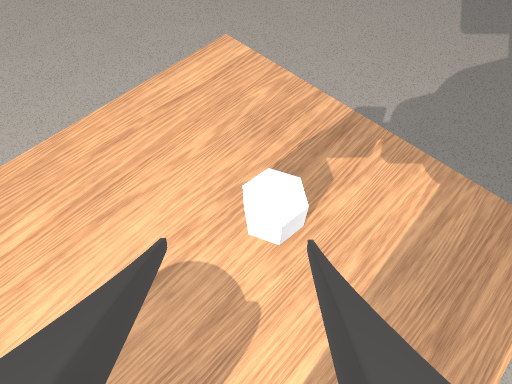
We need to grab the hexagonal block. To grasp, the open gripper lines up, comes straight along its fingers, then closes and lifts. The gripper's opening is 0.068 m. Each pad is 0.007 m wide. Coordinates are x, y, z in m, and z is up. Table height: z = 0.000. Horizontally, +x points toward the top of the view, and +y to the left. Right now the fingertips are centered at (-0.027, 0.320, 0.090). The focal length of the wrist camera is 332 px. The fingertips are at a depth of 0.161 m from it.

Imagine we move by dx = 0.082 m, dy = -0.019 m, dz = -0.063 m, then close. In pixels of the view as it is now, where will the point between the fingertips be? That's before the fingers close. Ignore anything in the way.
(268, 178)

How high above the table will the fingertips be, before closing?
0.027 m

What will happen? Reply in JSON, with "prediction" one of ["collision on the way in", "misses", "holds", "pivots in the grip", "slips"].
{"prediction": "holds"}

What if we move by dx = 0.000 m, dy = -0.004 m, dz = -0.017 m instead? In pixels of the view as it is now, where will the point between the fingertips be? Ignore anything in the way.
(245, 256)

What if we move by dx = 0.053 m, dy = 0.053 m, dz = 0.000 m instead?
(146, 157)

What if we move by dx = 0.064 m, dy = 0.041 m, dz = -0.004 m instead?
(171, 146)

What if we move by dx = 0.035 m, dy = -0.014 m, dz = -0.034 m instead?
(264, 213)

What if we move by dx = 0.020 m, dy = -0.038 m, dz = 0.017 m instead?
(316, 190)

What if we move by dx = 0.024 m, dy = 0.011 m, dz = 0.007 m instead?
(216, 194)

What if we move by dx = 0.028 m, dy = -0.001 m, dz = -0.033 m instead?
(243, 223)

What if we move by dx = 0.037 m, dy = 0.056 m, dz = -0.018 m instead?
(145, 198)
